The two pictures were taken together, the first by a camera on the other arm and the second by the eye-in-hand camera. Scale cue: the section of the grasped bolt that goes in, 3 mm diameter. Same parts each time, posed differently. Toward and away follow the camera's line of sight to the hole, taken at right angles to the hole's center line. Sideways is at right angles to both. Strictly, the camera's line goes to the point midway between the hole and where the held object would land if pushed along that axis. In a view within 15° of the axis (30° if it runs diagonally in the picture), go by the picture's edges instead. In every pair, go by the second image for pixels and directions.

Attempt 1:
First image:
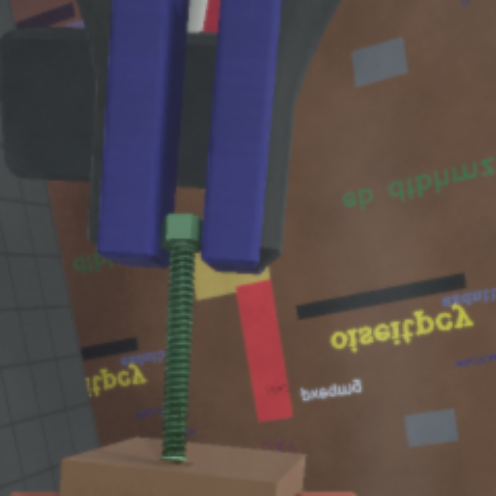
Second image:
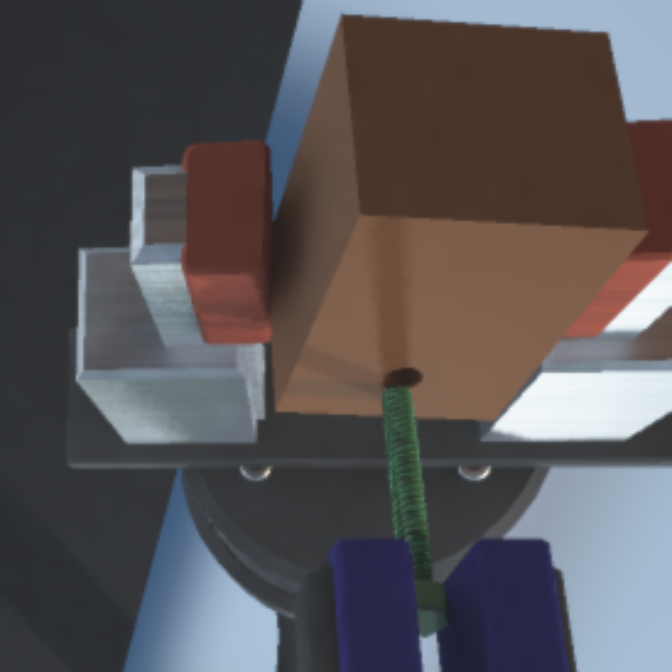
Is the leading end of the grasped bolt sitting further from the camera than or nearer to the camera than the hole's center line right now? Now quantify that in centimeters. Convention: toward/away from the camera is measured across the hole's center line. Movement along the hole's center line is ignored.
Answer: further, 0.21 cm

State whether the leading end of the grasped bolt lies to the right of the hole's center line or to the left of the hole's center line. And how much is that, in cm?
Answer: left, 0.07 cm

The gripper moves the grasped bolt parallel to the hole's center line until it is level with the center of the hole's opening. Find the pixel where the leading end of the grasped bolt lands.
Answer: (396, 391)

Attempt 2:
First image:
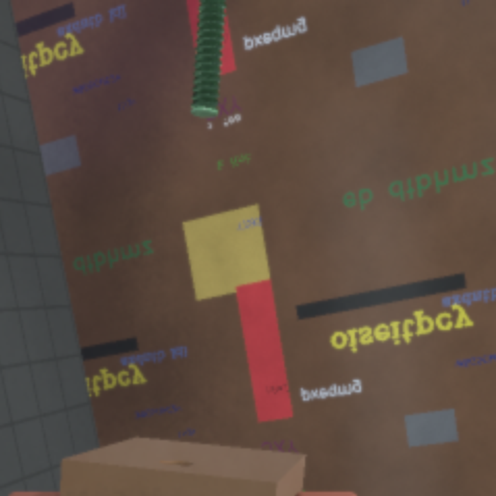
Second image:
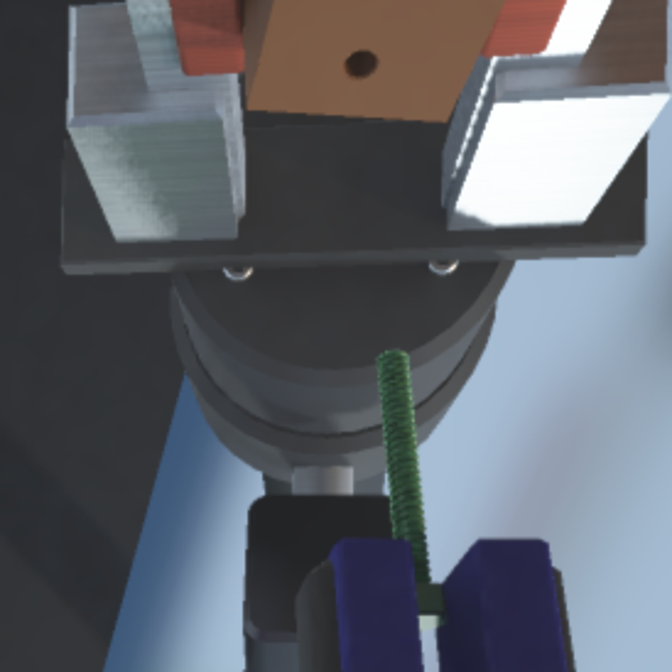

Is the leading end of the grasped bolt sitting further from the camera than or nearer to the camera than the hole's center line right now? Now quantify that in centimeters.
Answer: nearer, 0.10 cm

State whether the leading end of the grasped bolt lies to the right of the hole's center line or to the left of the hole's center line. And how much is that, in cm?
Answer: right, 0.03 cm

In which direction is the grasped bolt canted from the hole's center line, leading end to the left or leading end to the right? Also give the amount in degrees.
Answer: 0°

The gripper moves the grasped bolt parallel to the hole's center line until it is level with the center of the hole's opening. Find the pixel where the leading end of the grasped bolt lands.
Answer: (361, 56)

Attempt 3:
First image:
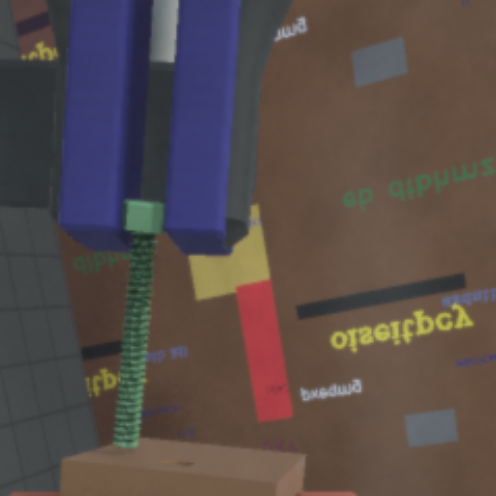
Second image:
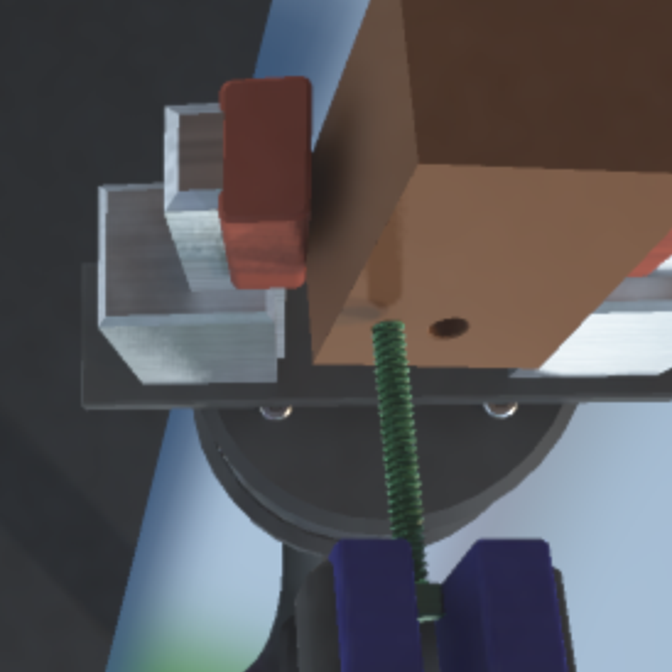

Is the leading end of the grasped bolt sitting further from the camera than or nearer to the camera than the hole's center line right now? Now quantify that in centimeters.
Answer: nearer, 0.47 cm

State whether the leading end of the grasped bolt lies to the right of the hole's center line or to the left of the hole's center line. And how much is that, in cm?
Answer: left, 0.52 cm

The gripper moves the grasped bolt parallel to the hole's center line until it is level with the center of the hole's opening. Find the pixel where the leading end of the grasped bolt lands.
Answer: (386, 313)

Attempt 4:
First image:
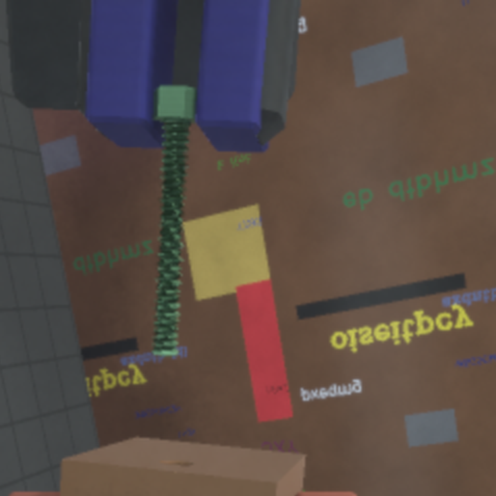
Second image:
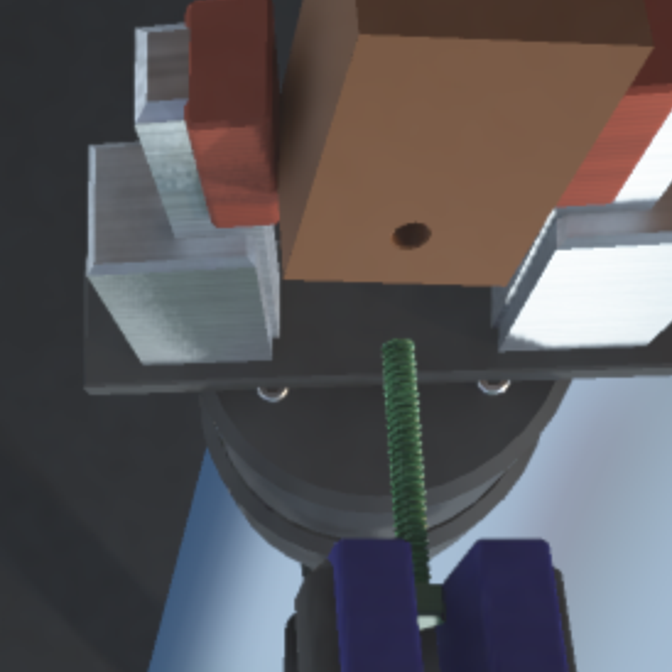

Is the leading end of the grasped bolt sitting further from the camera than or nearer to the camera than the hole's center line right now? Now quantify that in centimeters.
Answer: 0.00 cm

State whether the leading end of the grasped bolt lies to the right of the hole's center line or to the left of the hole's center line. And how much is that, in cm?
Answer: left, 0.22 cm

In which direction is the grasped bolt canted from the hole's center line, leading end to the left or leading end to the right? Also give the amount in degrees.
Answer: right, 2°

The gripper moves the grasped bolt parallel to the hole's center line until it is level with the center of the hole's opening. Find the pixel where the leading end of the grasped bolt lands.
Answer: (386, 241)

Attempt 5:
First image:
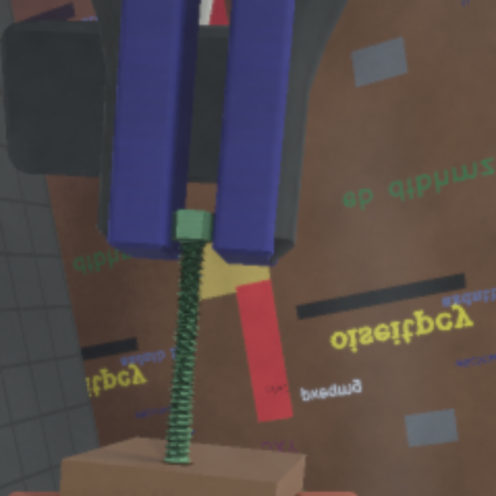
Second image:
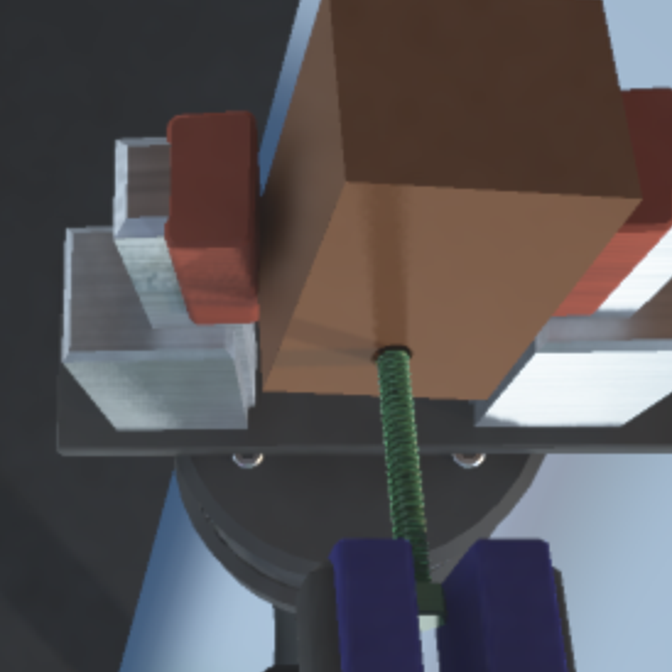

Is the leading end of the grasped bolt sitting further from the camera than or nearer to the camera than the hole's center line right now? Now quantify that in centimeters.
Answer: 0.00 cm

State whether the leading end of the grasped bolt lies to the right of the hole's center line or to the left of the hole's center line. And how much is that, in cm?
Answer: 0.00 cm

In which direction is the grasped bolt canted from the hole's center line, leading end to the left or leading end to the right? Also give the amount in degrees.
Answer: 0°

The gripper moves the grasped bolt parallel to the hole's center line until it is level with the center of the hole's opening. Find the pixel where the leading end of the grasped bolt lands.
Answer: (391, 356)

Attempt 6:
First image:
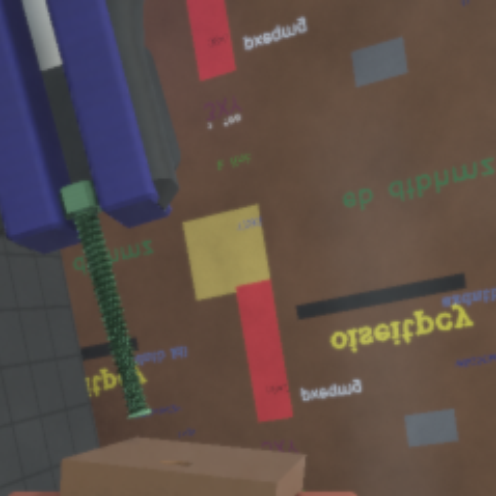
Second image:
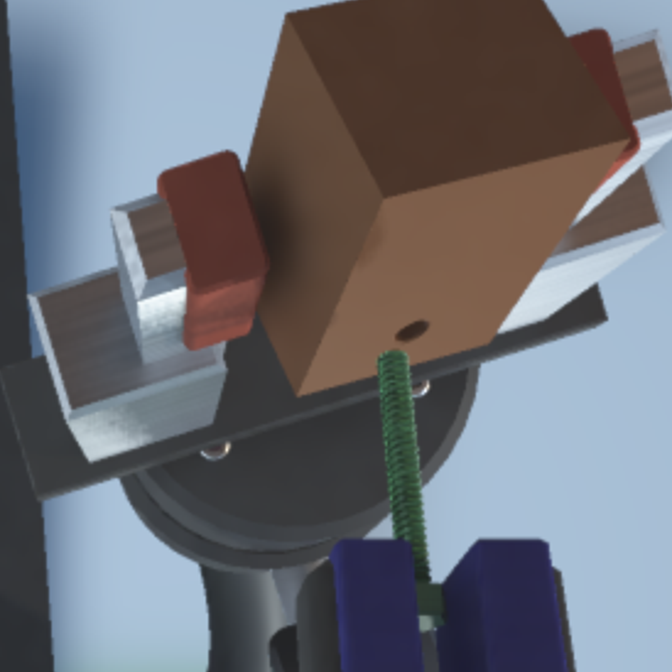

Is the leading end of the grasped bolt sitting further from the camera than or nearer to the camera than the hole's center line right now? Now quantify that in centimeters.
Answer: nearer, 0.67 cm

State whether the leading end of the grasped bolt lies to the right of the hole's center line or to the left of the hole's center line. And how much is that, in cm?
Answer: left, 0.26 cm

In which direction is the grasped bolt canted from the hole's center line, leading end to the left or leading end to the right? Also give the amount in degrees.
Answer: right, 17°

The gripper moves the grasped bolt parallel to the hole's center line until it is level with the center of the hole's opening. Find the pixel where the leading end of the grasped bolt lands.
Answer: (373, 320)
